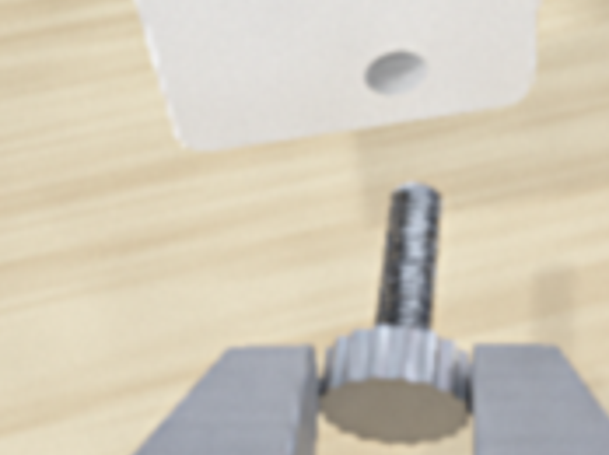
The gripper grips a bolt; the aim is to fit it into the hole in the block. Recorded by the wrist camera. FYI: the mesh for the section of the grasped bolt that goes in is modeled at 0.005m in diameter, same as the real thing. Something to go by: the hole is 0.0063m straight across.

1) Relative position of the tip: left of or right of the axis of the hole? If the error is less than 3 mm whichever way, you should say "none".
none
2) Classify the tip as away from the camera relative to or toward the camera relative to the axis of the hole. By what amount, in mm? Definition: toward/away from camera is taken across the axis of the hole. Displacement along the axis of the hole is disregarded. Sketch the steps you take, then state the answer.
Tip at (417, 197), hole at (396, 73)
Gap along the axis ≈ 12.4 mm
Pushed straight in, it lands at (396, 96)
Its miss has a component of 22.5 px away from the camera
Scale that way ≈ 6.75 px/mm
Offset = 22.5 / 6.75 = 3.3 mm
Answer: 3.3 mm away
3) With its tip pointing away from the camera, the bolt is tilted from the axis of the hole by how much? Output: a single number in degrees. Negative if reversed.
+2
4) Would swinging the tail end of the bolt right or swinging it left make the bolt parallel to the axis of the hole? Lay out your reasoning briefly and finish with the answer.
Tip at (417, 197)
20 mm back along its center line: (394, 410)
If it were straight, that would be at (460, 405)
The difference has a component of 65.8 px left
At about 13.02 px/mm, that's 65.8 / 13.02 = 5.1 mm
Its tail end leans asin(5.1 / 20) = 15° that way, so its tip points right
Answer: right
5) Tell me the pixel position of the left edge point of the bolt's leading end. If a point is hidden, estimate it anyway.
(390, 197)
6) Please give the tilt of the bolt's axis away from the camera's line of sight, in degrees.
55
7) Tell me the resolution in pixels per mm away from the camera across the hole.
6.9
